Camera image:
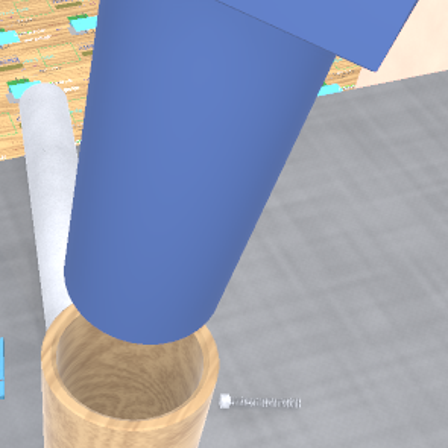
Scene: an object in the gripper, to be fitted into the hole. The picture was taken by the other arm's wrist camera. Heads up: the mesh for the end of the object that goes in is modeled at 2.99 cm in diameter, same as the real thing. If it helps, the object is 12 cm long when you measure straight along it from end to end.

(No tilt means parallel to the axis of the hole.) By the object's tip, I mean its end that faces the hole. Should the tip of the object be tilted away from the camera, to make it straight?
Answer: No
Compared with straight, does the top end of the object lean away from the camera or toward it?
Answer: toward
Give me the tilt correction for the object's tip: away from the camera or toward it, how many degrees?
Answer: Toward the camera, 8°
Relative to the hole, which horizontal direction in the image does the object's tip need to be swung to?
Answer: Right
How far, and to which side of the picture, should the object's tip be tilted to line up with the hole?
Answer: 5° to the right
